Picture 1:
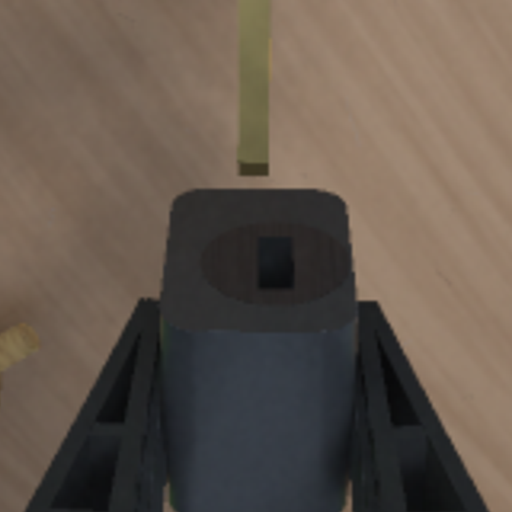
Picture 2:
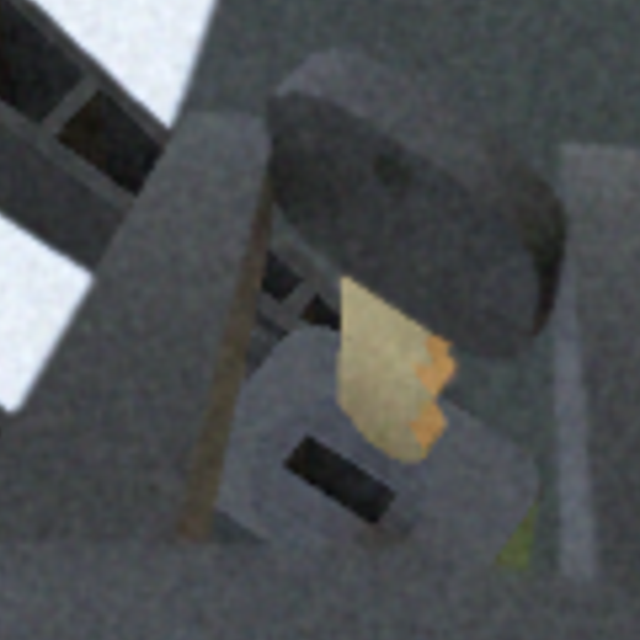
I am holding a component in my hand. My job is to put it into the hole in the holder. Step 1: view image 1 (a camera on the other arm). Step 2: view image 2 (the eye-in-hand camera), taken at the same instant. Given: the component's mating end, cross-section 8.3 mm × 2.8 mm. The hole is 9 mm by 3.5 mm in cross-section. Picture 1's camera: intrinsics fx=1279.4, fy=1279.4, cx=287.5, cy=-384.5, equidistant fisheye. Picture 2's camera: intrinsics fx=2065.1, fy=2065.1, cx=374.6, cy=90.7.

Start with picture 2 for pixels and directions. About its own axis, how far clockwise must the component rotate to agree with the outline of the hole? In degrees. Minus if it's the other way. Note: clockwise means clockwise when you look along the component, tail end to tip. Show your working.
Across its tip, its midline runs from [379, 427] to [405, 445]
Matched to the hole, that would run from [379, 427] to [406, 445]
So it's rolled about 1° clockwise
=> -1
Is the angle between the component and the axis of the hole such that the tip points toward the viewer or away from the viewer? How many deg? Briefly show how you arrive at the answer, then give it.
If it were straight, the component would be seen about 25° from end-on
It's seen about 23° from end-on
Its tail end leans 25 - 23 = 2° toward the viewer, so its tip points away from the viewer
=> 2 degrees away
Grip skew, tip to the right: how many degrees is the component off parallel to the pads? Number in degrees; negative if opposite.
0
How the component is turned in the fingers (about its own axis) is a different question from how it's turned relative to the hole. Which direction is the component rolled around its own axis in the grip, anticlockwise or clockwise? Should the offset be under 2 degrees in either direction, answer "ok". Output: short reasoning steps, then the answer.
Across its tip, its midline runs from [379, 427] to [405, 445]
Square in the fingers, that would run from [376, 435] to [409, 438]
So it's rolled about 31° clockwise
=> Clockwise
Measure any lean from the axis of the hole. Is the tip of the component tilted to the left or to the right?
The tip is tilted to the left.
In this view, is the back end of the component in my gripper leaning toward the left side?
No
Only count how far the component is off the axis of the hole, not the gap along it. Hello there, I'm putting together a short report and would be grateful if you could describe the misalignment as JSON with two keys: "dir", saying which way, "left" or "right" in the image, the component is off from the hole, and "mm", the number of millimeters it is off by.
{"dir": "right", "mm": 4.1}
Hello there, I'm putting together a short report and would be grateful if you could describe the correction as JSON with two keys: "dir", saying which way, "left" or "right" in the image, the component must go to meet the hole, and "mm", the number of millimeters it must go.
{"dir": "left", "mm": 4.1}
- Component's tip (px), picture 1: [253, 169]
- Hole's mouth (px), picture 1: [275, 262]
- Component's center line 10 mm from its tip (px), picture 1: [254, 76]
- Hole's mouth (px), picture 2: [339, 479]
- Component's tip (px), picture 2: [392, 436]
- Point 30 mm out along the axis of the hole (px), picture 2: [330, 294]
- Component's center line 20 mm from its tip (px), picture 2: [403, 316]
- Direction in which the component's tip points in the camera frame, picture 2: [-0.03, 0.54, 0.84]
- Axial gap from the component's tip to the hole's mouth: 8.6 mm
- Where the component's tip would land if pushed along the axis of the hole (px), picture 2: [392, 483]
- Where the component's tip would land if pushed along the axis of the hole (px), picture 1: [253, 241]
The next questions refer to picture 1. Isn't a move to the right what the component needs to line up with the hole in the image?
Yes
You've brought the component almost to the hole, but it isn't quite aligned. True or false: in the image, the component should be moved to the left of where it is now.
False
